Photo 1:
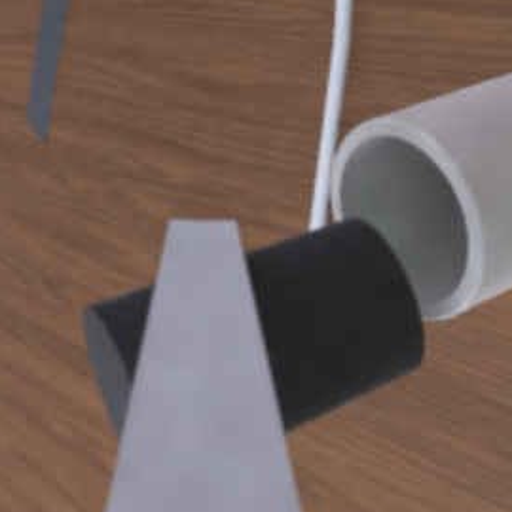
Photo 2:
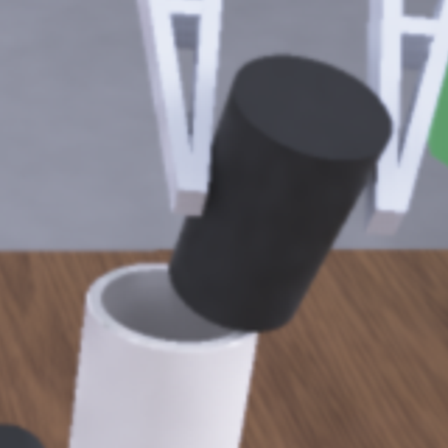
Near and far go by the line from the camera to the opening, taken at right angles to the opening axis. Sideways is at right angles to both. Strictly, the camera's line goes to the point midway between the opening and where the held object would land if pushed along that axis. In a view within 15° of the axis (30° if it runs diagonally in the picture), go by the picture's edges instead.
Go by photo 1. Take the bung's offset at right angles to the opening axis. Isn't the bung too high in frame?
No
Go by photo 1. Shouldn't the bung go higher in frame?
Yes
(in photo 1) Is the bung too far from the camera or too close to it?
Too far from the camera, by 4.8 mm.
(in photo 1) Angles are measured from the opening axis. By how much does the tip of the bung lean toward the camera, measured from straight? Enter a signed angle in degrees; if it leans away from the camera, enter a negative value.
16°
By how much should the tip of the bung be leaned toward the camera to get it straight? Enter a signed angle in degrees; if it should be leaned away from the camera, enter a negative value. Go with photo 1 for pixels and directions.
-16°
